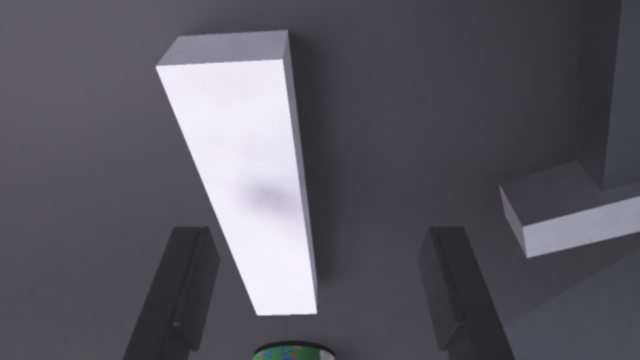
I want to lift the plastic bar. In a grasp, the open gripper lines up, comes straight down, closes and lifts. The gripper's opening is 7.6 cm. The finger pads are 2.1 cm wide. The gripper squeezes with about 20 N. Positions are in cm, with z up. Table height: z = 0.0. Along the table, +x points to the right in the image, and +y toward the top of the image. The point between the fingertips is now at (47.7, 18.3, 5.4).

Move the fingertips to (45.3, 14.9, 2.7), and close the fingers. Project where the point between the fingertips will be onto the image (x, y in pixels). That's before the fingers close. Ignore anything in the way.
(270, 238)

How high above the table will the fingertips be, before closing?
2.7 cm

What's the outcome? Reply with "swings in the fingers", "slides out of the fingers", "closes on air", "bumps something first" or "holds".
closes on air

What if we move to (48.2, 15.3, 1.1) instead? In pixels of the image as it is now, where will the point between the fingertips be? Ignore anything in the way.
(327, 209)

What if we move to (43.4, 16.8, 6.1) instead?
(205, 281)

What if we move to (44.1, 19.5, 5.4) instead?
(212, 223)

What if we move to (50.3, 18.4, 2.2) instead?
(378, 179)
